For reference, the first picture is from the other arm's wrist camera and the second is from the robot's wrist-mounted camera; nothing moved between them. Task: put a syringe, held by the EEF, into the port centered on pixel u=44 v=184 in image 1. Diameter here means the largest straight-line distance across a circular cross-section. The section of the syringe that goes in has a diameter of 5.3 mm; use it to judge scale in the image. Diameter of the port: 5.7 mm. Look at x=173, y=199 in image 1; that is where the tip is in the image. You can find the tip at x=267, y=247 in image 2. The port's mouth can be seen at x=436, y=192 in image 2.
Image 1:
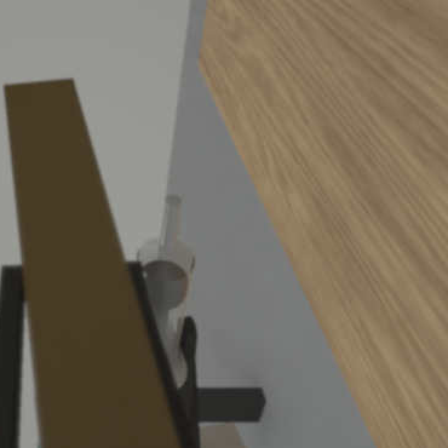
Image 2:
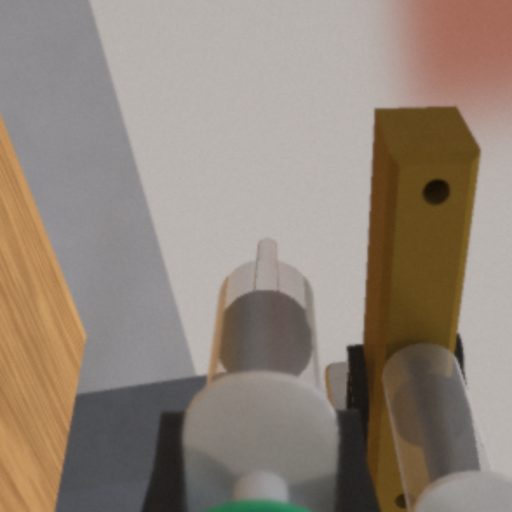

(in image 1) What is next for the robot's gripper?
Swing the syringe's back end 4° toward the camera, pivoting on its tip. Shift the syringe 36 mm left and 3 mm away from the camera. Then push it straight in.
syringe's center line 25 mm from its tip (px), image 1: x=165, y=258
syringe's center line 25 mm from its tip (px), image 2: x=266, y=303
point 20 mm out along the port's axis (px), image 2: x=454, y=237
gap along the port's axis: 2 mm
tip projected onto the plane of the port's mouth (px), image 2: x=267, y=243
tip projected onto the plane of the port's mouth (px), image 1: x=174, y=194

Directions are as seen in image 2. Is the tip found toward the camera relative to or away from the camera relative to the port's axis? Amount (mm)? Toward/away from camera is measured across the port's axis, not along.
3 mm away
